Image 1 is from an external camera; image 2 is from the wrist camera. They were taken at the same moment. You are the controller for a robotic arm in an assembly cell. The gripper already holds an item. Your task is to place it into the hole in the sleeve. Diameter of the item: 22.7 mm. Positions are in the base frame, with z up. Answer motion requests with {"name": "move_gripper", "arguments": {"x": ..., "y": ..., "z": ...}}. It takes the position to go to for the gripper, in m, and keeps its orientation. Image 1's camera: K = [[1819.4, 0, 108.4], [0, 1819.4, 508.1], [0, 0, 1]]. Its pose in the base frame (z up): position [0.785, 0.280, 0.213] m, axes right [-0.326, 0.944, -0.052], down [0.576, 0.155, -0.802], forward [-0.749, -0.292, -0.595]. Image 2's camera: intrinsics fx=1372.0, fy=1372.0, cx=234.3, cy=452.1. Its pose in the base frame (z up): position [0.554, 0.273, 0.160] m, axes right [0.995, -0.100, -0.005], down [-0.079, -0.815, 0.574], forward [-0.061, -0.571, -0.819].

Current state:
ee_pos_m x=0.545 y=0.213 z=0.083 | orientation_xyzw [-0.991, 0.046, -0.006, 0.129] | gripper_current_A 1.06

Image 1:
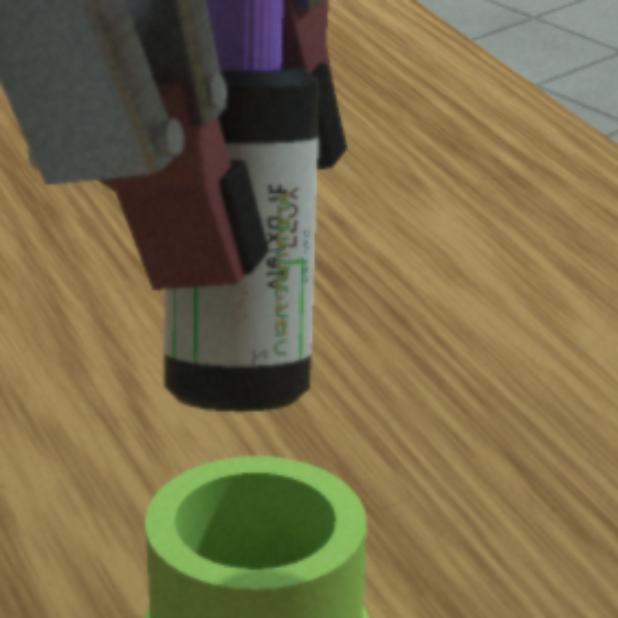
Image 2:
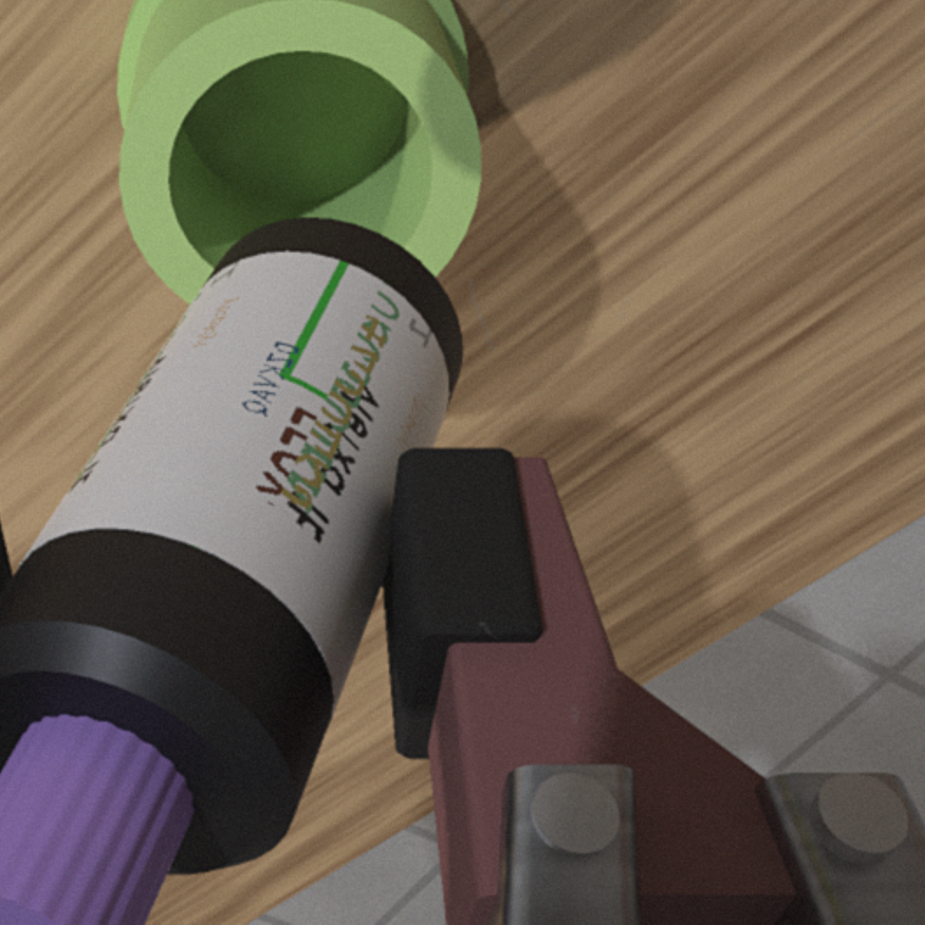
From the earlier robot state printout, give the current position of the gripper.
x=0.545 y=0.213 z=0.083

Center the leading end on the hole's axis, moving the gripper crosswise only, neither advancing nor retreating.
{"name": "move_gripper", "arguments": {"x": 0.543, "y": 0.215, "z": 0.083}}
